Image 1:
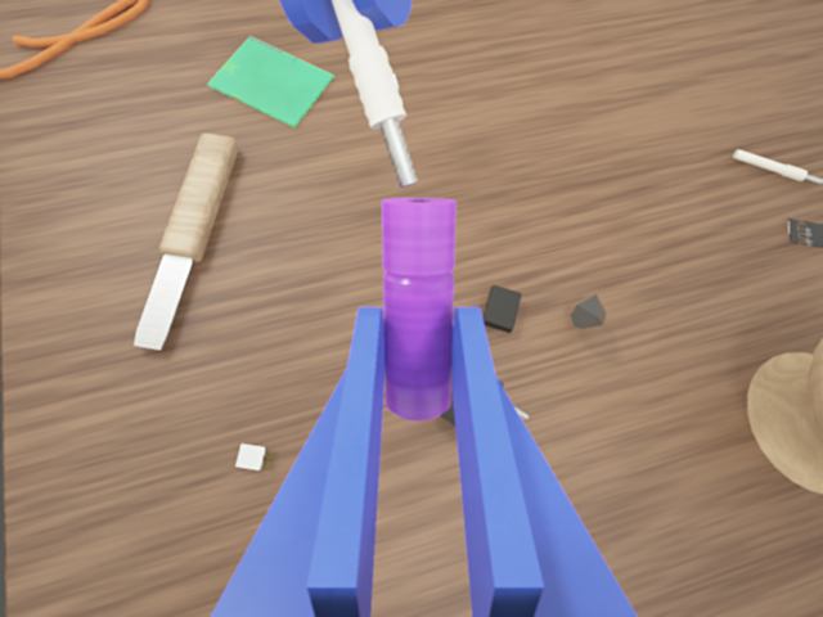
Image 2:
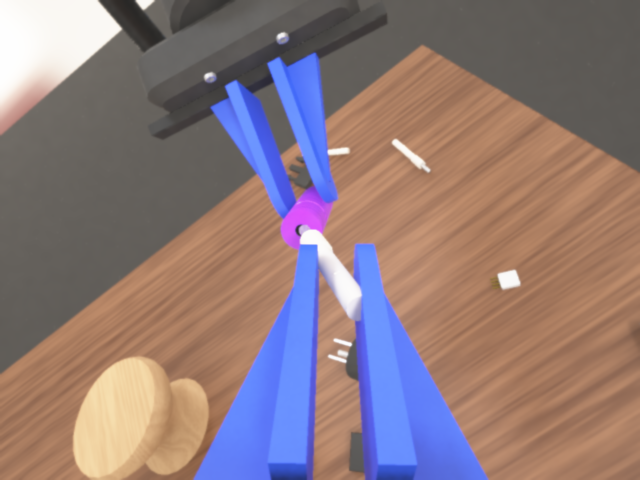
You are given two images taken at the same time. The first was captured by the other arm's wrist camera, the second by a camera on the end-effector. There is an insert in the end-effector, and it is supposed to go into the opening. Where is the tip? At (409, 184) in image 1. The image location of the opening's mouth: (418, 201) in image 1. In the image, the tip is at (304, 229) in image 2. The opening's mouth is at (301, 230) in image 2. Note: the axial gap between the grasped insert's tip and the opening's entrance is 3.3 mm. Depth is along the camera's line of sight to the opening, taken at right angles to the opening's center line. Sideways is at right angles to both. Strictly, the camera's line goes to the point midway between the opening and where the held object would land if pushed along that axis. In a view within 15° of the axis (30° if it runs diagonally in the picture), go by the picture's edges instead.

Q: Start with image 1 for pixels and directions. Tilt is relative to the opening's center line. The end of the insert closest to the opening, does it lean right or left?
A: It leans right.
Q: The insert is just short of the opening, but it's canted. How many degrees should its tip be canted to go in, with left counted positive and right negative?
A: +19°
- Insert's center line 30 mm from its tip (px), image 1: (358, 32)
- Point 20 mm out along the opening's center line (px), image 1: (419, 94)
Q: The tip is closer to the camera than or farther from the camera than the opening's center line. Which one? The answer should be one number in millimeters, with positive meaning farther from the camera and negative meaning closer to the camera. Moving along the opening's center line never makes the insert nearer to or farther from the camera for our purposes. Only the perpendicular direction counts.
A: -0.6
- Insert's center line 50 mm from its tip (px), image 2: (346, 289)
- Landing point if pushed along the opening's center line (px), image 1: (409, 201)
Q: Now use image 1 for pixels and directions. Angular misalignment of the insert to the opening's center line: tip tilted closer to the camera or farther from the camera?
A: Closer
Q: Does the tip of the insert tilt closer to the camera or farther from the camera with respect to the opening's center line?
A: Closer
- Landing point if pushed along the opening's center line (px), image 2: (305, 227)
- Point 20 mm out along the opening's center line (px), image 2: (291, 249)
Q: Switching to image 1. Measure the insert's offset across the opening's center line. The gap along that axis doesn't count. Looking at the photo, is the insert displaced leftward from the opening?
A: Yes
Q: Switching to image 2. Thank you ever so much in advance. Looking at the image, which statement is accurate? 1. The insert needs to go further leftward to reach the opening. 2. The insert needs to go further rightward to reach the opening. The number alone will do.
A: 1
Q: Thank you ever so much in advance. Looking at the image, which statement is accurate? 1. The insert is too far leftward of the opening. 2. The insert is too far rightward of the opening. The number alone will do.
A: 2
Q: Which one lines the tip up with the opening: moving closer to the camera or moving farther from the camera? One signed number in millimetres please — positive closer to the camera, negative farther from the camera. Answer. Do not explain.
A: -1.9
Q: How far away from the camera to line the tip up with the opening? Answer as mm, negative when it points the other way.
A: 1.9
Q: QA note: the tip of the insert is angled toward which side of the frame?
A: Left
